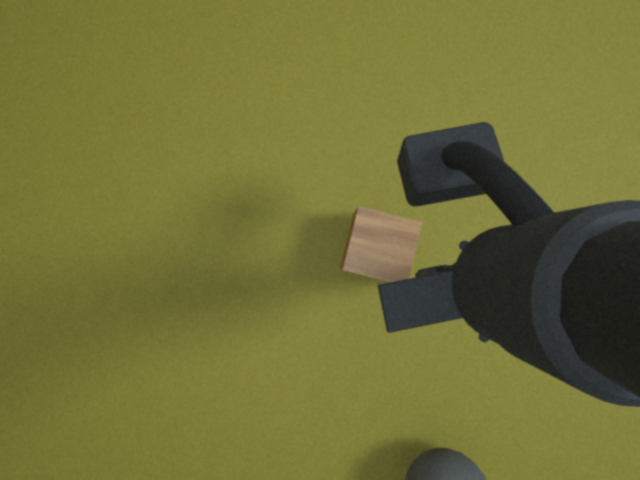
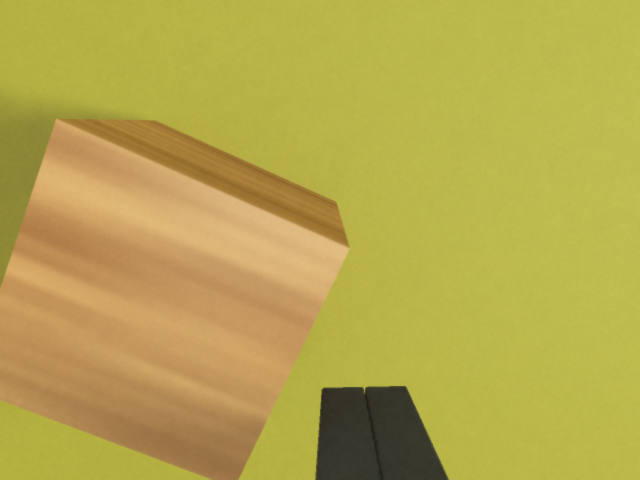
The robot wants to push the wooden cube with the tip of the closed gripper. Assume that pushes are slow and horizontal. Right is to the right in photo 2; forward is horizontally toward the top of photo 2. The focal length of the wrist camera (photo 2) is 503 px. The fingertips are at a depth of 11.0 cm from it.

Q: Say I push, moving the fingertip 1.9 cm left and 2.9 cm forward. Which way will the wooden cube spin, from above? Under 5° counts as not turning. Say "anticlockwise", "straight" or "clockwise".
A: anticlockwise
